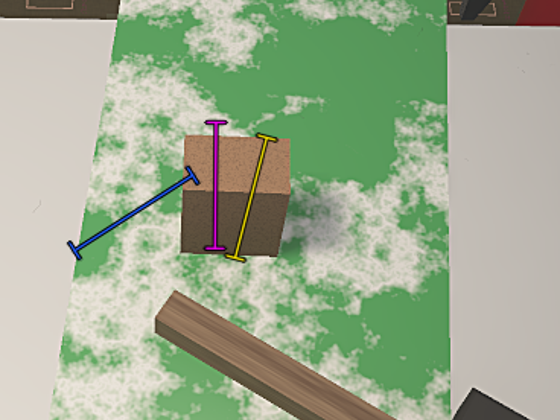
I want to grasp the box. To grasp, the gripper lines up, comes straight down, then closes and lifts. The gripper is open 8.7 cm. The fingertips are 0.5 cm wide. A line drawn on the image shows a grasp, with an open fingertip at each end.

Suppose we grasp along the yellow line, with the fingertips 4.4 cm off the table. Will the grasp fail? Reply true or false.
false
